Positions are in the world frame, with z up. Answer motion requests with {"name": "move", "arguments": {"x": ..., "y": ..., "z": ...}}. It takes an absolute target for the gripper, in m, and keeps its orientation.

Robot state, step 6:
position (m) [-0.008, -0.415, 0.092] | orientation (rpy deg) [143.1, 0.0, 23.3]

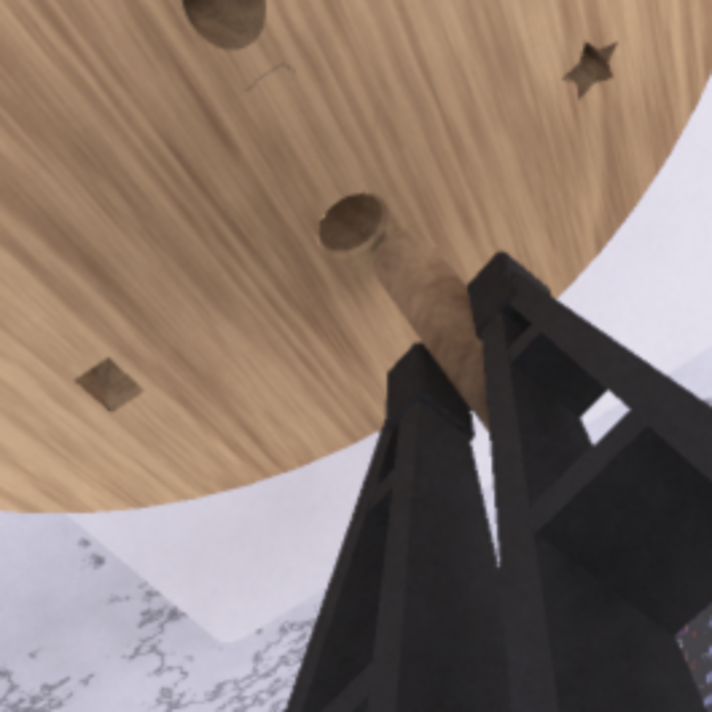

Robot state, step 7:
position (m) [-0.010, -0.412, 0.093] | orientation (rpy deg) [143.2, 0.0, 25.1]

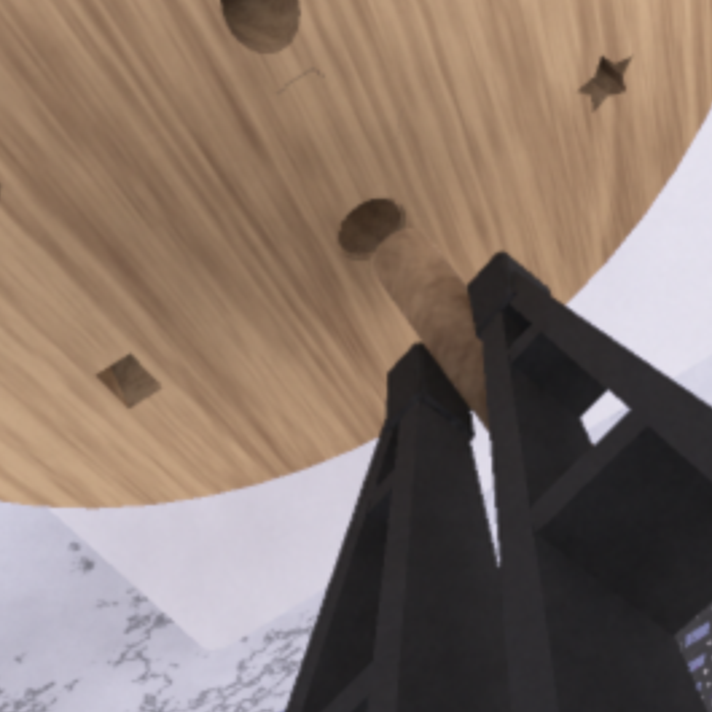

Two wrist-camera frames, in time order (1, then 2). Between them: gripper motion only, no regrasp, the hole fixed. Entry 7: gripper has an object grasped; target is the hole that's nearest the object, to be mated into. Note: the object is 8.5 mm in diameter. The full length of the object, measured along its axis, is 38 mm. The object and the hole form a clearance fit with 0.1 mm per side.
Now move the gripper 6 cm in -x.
{"name": "move", "arguments": {"x": -0.070, "y": -0.412, "z": 0.093}}
